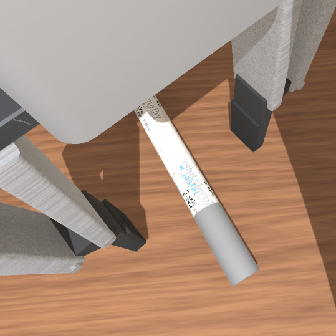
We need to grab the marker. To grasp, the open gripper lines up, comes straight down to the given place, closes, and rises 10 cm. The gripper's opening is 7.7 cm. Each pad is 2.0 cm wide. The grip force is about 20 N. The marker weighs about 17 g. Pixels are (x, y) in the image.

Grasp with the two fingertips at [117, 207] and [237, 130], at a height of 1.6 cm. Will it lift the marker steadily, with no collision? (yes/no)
no
